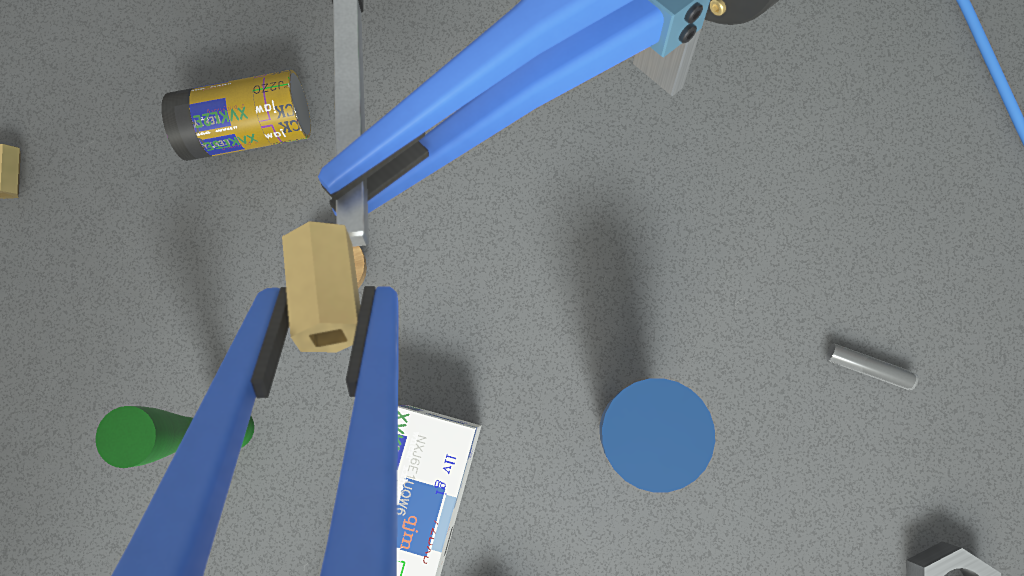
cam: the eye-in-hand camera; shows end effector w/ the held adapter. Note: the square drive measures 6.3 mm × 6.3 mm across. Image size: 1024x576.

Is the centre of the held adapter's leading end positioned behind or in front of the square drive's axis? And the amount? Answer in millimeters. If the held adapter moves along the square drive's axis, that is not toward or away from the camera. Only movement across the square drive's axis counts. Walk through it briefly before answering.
Leading end at (317, 239), square drive at (353, 241)
Gap along the axis ≈ 2.1 mm
Pushed straight on, it lands at (317, 230)
Its miss has a component of 11.0 px toward the viewer
Scale that way ≈ 2.09 px/mm
Offset = 11.0 / 2.09 = 5.3 mm
=> In front, 5.3 mm
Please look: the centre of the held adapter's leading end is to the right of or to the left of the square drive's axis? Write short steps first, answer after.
Leading end at (317, 239), square drive at (353, 241)
Gap along the axis ≈ 2.1 mm
Pushed straight on, it lands at (317, 230)
Its miss has a component of 35.2 px to the left
Scale that way ≈ 4.58 px/mm
Offset = 35.2 / 4.58 = 7.7 mm
=> Left
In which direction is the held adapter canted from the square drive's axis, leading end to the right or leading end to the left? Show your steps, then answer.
Leading end at (317, 239)
20 mm back along its center line: (326, 320)
If it were straight, that would be at (318, 324)
The difference has a component of 8.7 px to the right
At about 4.95 px/mm, that's 8.7 / 4.95 = 1.8 mm
Its back end leans asin(1.8 / 20) = 5° that way, so its leading end points to the left
=> Left
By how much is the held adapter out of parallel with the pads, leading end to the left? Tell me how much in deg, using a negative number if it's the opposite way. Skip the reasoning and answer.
11
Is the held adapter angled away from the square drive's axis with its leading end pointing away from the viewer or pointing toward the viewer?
Away
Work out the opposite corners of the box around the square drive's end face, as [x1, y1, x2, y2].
[339, 235, 366, 247]
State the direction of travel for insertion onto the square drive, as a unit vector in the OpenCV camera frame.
[-0.10, -0.91, 0.40]
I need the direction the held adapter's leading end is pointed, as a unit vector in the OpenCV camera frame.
[-0.20, -0.87, 0.44]
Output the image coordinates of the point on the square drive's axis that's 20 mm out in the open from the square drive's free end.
(355, 323)
